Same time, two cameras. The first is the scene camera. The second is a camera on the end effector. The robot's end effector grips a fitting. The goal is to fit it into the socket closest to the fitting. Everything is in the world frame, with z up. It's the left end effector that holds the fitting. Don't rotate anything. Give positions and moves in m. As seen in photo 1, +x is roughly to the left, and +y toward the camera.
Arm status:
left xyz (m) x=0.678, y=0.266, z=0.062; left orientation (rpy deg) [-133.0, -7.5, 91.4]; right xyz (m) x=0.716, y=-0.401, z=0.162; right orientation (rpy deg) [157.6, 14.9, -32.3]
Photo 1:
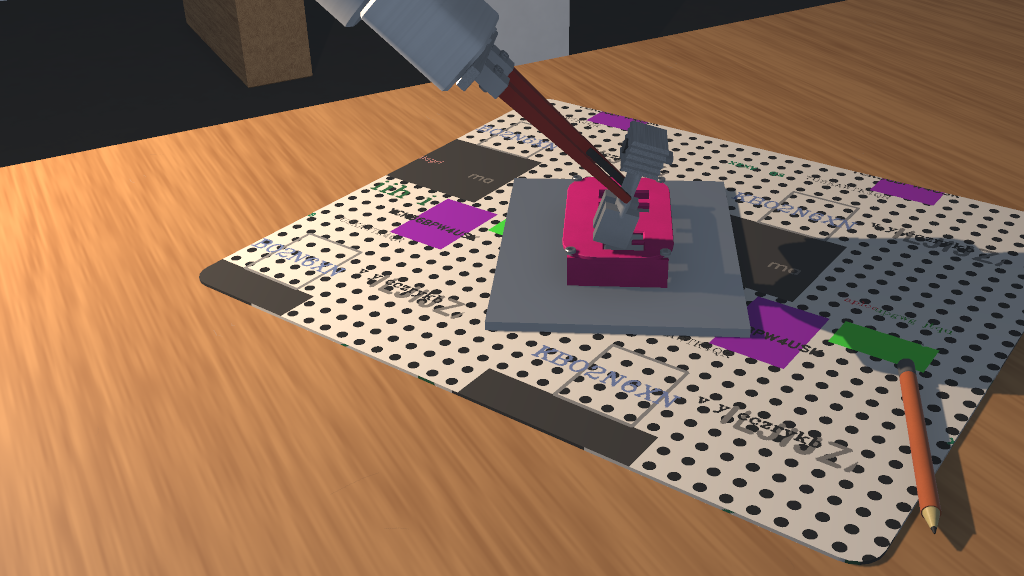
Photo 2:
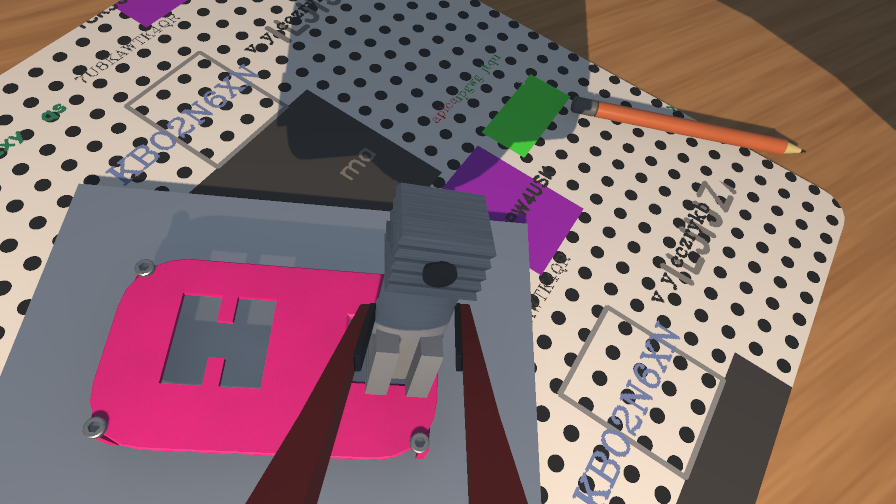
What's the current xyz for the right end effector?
x=0.716, y=-0.401, z=0.162
